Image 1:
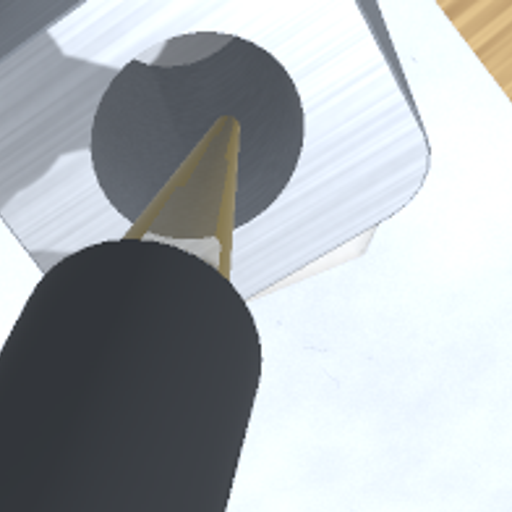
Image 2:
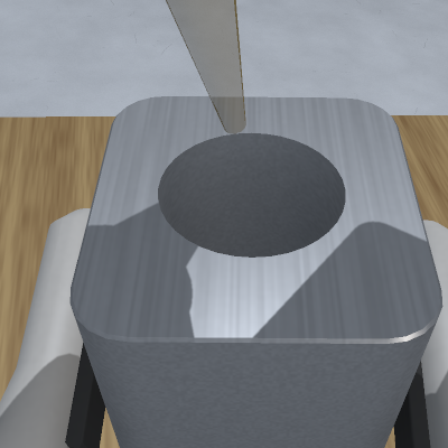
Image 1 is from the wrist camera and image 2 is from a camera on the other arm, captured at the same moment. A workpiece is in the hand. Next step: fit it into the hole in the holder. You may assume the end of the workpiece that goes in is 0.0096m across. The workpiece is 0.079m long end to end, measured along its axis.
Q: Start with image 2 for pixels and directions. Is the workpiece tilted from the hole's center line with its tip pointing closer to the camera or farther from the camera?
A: Farther
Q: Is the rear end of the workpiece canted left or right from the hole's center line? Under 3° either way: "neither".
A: Left
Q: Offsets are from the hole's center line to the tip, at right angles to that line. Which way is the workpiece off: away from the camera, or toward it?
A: away
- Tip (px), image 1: (226, 128)
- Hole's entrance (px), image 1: (196, 141)
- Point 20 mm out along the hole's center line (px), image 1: (215, 280)
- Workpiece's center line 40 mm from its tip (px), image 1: (114, 417)
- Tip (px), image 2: (234, 125)
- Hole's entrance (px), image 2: (251, 189)
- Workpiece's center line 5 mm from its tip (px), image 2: (222, 77)
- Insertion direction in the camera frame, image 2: [-0.01, 0.64, 0.77]
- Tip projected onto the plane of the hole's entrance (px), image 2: (235, 166)
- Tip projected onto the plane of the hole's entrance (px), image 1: (222, 102)
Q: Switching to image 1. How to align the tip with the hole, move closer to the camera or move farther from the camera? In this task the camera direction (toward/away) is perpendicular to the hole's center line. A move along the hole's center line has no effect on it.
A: Farther
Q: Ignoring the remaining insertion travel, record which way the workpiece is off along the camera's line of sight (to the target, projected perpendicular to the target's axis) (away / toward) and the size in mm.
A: Toward, 3 mm
